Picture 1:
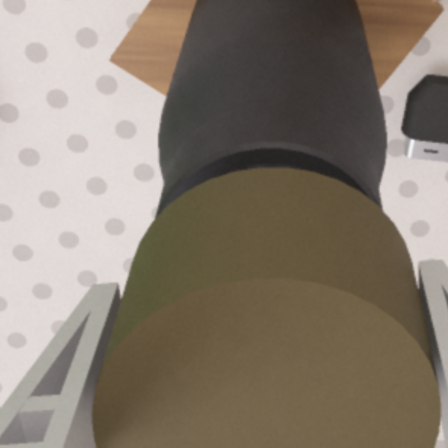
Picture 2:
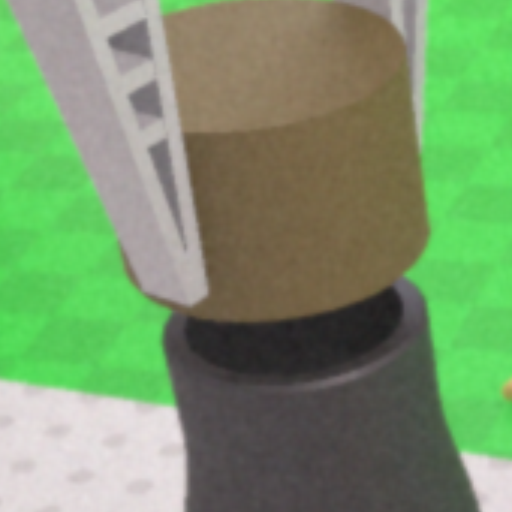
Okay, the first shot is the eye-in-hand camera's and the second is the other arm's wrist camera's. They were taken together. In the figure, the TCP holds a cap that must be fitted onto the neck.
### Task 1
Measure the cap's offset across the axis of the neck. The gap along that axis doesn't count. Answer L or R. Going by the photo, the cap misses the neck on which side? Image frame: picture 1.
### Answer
R
